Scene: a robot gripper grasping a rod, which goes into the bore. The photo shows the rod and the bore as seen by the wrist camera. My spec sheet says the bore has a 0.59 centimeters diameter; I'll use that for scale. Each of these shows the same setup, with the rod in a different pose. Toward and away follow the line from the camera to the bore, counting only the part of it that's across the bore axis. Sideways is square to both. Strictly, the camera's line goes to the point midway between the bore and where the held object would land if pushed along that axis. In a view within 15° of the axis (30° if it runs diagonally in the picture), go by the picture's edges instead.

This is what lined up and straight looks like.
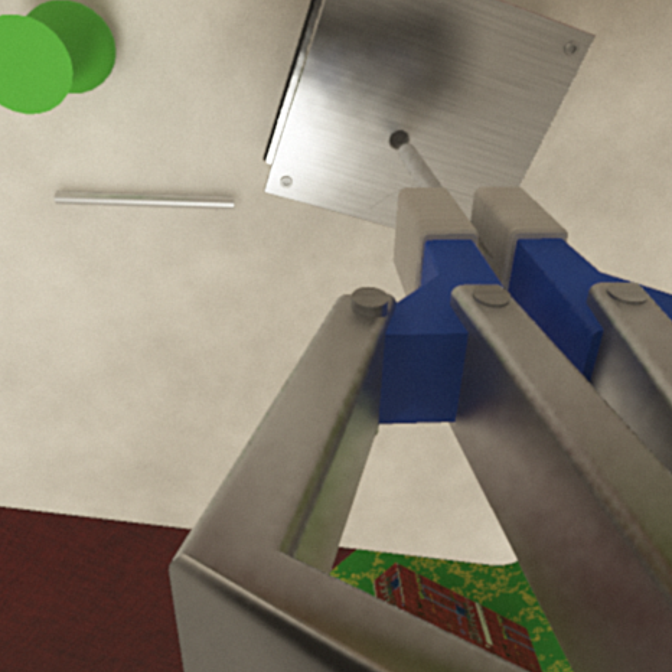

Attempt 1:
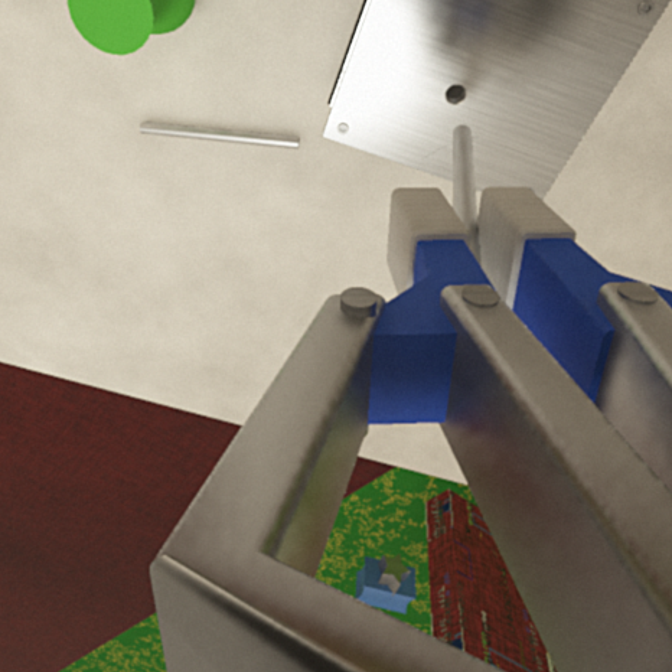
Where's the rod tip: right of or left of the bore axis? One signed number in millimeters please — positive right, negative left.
-1.1
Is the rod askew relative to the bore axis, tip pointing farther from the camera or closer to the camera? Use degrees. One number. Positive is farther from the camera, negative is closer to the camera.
2
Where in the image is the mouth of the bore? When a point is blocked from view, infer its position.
(455,94)

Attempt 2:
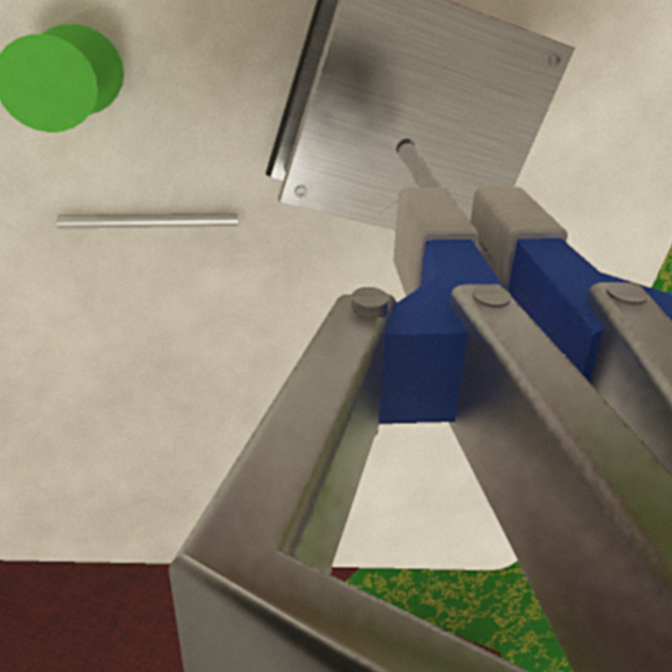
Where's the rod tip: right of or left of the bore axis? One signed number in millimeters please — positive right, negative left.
-6.6
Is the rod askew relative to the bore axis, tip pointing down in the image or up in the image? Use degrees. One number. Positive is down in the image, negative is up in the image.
-4
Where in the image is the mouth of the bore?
(406,148)
